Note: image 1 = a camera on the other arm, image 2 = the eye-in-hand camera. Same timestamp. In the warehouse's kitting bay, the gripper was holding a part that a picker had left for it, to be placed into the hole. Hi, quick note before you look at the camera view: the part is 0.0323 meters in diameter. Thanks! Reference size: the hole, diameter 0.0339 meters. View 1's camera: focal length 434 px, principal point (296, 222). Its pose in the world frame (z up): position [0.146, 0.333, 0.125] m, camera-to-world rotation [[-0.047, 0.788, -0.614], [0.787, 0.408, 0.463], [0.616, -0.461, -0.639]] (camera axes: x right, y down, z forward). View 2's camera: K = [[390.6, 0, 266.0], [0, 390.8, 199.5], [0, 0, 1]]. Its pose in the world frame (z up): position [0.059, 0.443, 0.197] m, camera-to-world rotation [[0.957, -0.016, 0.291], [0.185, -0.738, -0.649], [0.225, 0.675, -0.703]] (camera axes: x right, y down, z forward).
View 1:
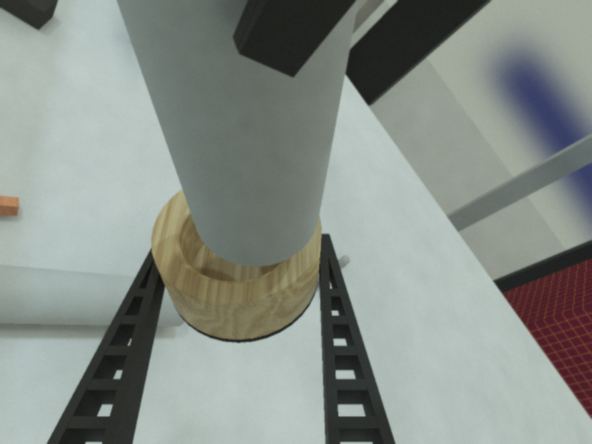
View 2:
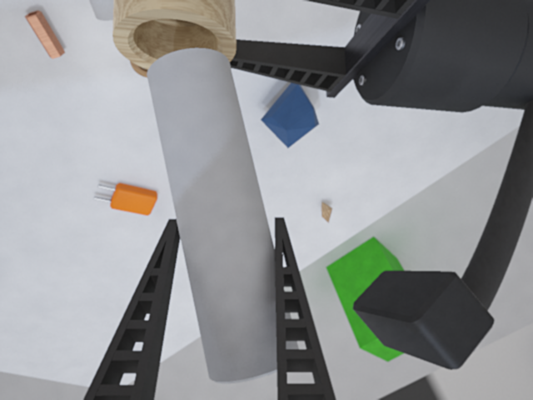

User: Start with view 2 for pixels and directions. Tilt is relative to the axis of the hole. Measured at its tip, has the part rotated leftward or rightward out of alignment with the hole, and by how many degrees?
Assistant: Leftward, 12°

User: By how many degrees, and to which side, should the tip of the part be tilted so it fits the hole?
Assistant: 12° to the right

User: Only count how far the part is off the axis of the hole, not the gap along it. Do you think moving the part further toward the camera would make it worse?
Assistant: Yes
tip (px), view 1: (257, 208)
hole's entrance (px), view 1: (237, 228)
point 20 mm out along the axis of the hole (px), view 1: (229, 178)
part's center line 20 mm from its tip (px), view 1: (253, 162)
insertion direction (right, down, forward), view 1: [0.00, 0.64, 0.77]
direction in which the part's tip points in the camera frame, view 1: [-0.04, 0.47, 0.88]
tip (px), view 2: (189, 72)
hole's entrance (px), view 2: (176, 47)
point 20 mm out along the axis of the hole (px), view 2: (176, 93)
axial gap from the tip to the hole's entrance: 14.0 mm
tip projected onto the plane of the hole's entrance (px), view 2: (189, 39)
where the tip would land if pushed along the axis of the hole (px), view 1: (260, 241)
